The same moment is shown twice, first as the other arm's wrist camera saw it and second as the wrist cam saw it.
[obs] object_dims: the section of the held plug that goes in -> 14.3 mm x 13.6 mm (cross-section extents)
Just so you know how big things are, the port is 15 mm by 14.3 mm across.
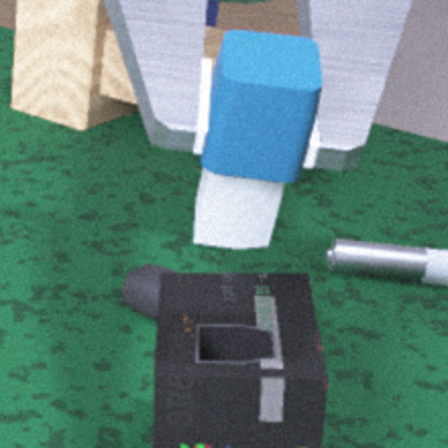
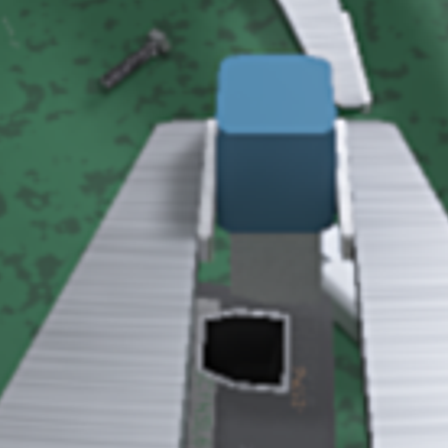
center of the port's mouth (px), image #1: (235, 343)
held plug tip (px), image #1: (230, 227)
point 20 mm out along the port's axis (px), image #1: (238, 252)
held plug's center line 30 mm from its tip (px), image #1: (265, 84)
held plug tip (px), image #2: (276, 273)
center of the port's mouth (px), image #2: (243, 348)
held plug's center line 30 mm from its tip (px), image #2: (276, 120)
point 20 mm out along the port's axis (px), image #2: (261, 284)
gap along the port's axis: 25 mm
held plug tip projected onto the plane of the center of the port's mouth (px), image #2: (252, 354)
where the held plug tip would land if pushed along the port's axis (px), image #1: (227, 341)
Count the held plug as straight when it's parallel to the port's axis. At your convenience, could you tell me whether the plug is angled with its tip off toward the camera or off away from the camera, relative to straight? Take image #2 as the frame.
Toward
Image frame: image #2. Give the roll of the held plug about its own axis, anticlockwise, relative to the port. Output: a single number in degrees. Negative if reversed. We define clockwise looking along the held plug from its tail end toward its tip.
-1
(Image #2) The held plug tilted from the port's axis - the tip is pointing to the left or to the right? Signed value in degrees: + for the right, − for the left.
+11
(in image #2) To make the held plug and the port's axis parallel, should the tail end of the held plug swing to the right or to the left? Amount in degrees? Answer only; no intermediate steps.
right, 11°
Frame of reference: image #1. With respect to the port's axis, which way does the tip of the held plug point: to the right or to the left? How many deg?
left, 10°
